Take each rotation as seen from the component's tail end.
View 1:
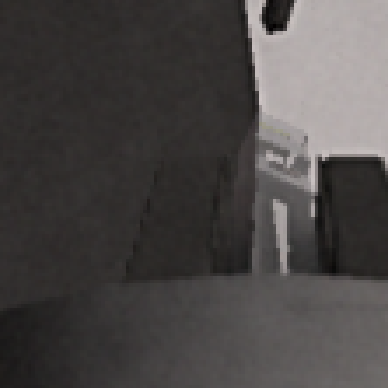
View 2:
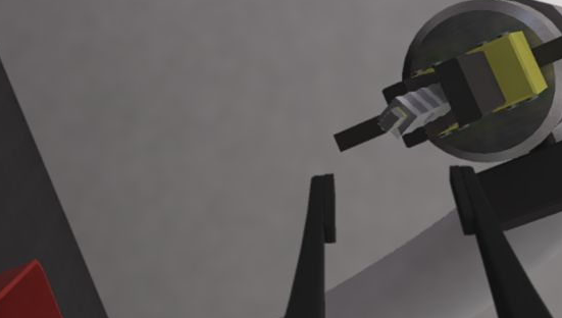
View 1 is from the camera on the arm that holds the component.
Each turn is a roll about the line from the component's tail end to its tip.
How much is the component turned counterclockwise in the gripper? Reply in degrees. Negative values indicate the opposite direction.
-25
